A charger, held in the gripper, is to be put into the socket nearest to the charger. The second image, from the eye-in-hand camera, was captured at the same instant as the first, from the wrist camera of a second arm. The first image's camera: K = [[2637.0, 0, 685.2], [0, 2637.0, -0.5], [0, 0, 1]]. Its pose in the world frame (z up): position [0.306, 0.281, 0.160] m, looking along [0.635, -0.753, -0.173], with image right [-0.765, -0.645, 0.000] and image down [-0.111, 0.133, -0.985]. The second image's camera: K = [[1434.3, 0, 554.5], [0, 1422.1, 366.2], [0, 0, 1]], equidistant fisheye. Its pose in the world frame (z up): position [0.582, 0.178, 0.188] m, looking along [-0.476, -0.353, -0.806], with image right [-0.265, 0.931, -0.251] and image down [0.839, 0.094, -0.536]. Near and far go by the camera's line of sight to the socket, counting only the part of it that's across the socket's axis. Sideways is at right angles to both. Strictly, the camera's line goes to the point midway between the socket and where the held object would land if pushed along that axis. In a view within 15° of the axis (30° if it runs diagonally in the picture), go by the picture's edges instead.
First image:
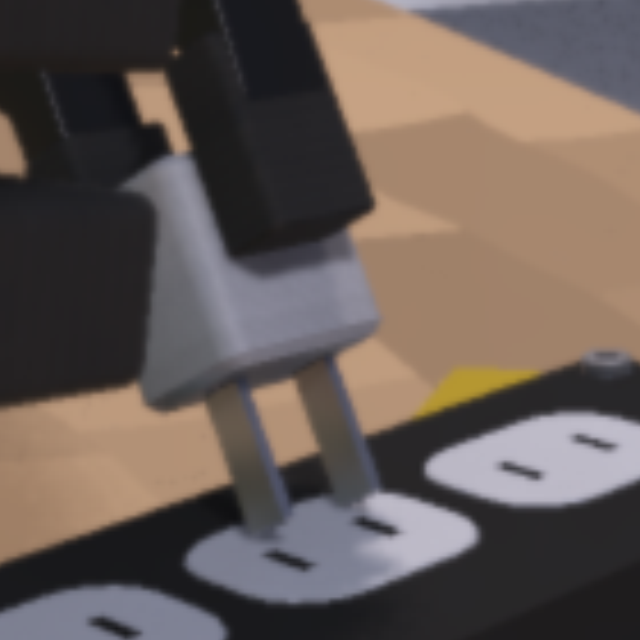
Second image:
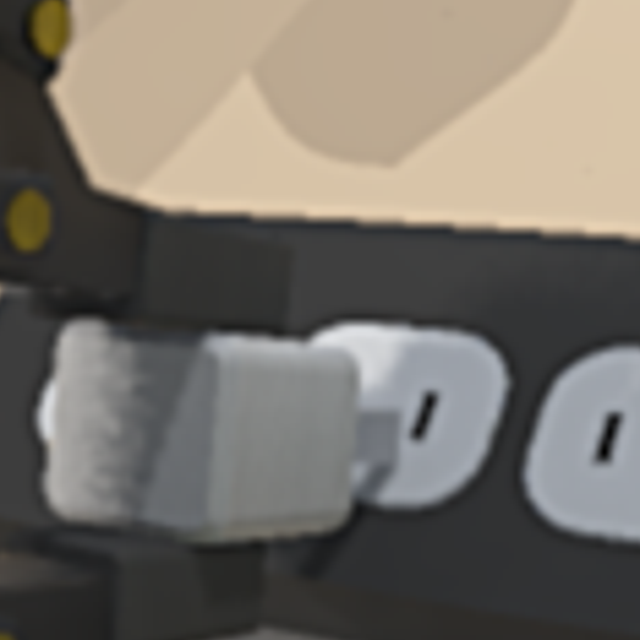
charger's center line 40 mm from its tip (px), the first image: (199, 178)
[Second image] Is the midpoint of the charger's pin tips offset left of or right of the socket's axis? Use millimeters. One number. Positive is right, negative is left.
-4
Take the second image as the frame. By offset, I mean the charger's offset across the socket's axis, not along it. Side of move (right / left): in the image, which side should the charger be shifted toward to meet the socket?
Right
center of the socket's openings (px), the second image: (377, 410)
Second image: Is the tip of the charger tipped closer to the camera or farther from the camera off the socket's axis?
farther
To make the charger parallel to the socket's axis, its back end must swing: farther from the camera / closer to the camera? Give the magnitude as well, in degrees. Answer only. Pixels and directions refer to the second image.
farther, 19.4 deg
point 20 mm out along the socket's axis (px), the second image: (314, 317)
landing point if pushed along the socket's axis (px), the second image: (355, 437)
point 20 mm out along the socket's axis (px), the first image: (328, 365)
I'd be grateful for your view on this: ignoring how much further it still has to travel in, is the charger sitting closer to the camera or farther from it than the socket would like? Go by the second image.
closer
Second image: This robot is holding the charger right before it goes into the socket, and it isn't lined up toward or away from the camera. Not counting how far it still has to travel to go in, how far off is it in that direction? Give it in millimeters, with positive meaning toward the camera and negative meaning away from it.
+1 mm
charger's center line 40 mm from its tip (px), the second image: (135, 429)
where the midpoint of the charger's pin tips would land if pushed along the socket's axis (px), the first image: (318, 530)
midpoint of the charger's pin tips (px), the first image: (318, 514)
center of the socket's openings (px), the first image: (333, 543)
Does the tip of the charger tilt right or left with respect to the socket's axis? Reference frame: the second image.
right
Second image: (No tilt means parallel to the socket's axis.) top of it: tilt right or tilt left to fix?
right
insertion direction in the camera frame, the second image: [0.25, 0.54, 0.81]
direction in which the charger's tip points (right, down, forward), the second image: [0.39, 0.04, 0.92]
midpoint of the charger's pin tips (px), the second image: (350, 429)
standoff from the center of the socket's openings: 2 mm
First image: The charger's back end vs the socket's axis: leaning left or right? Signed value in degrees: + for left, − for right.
18.0
